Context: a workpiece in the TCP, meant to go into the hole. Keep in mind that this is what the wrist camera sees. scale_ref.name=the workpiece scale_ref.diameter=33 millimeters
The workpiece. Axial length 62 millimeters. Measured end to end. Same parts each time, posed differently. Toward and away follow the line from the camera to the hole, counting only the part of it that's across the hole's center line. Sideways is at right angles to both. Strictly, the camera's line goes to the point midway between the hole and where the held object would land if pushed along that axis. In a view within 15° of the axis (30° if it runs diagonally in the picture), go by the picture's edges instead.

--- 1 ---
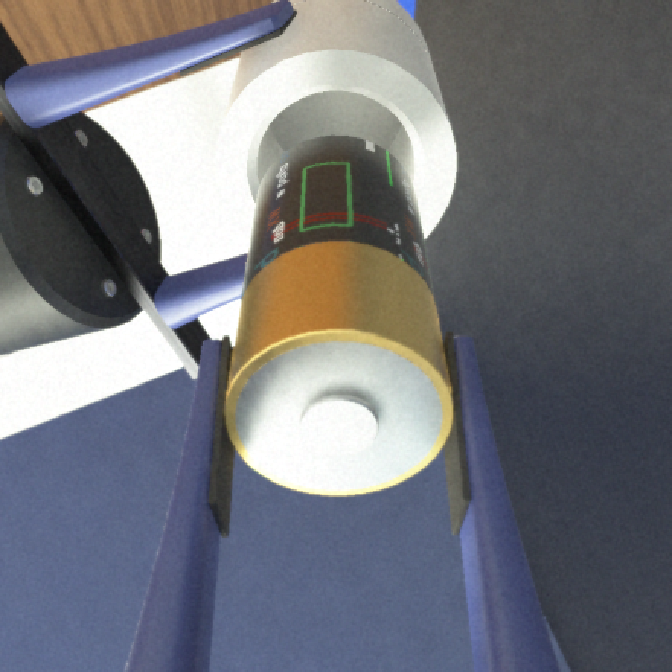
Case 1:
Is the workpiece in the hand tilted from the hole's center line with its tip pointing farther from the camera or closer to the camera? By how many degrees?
0°
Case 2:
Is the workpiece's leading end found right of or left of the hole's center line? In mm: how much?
0 mm
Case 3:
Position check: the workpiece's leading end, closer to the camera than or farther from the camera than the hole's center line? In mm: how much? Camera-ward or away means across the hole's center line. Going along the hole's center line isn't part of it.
0 mm
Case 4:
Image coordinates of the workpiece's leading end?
(336, 212)

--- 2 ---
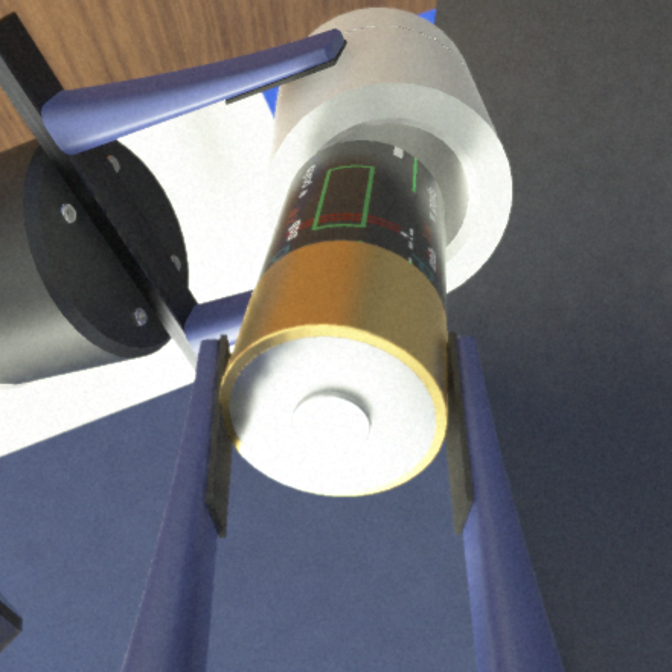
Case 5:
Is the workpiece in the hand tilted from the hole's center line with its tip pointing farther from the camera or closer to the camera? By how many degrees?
Farther, 1°
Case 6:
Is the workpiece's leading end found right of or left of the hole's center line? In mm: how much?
Left, 5 mm
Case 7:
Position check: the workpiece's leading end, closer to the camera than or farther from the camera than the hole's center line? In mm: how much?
Closer, 3 mm
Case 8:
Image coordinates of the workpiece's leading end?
(364, 217)

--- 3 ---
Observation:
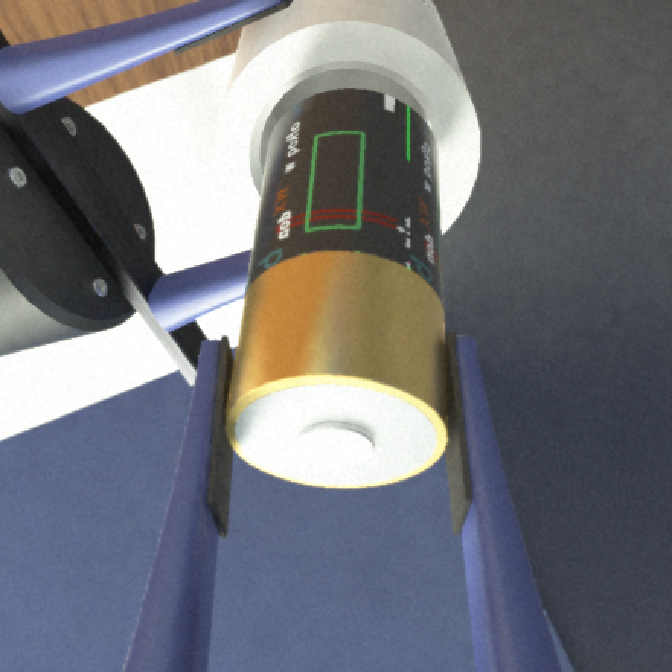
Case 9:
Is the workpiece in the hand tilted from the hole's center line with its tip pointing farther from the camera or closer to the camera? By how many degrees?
Closer, 15°
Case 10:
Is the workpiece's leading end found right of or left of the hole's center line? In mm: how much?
Right, 1 mm
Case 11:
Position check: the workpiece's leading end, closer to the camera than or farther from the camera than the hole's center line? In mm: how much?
Closer, 3 mm
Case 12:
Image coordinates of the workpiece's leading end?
(352, 162)

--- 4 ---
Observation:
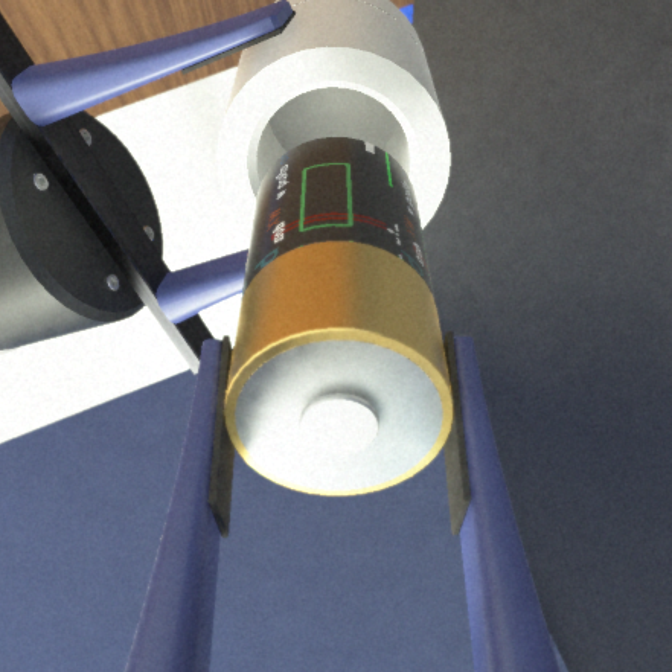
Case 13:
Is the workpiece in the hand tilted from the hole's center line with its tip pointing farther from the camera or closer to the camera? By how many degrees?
0°
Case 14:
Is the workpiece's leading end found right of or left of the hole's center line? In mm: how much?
Right, 1 mm
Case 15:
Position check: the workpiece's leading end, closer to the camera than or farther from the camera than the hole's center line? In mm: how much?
Closer, 1 mm
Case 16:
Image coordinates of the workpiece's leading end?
(336, 213)

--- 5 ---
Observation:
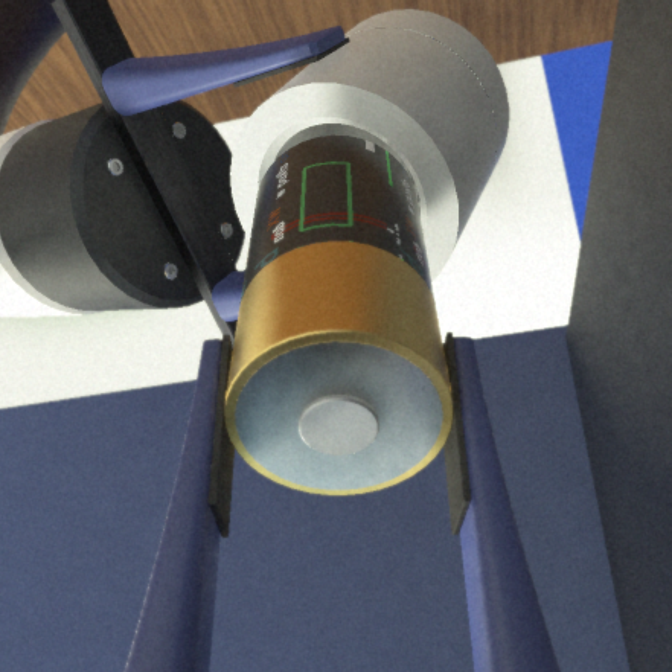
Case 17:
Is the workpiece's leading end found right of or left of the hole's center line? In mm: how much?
0 mm
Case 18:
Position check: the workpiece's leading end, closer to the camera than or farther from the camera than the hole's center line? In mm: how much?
Closer, 5 mm
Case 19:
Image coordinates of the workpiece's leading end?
(336, 212)

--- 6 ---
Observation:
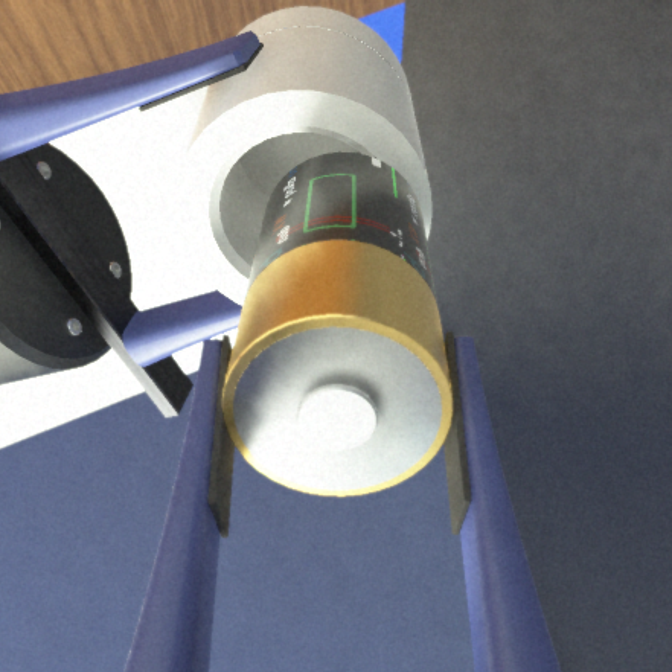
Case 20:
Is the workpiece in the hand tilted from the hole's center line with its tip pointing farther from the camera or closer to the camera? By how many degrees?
Farther, 5°
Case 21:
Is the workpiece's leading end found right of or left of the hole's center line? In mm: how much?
Right, 8 mm
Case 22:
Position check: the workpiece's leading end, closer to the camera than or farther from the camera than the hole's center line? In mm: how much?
Farther, 1 mm
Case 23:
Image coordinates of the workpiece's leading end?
(343, 229)
